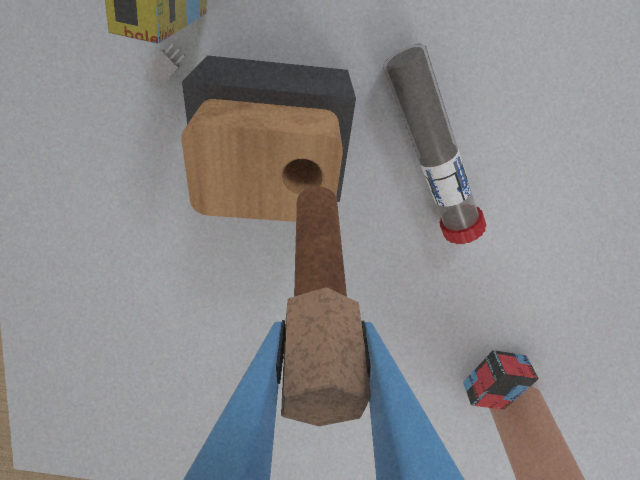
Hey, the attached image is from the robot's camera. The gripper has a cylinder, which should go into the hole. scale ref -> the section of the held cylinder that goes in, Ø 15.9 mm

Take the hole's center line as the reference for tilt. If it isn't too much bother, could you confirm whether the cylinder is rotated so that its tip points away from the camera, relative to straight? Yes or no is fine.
No
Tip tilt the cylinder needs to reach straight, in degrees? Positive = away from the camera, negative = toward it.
+5°
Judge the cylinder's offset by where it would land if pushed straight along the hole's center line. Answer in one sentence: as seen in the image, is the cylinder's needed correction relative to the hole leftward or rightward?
Its needed correction is leftward.
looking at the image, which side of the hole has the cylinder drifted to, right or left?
right
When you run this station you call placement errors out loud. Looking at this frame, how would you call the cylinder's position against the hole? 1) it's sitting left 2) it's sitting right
2
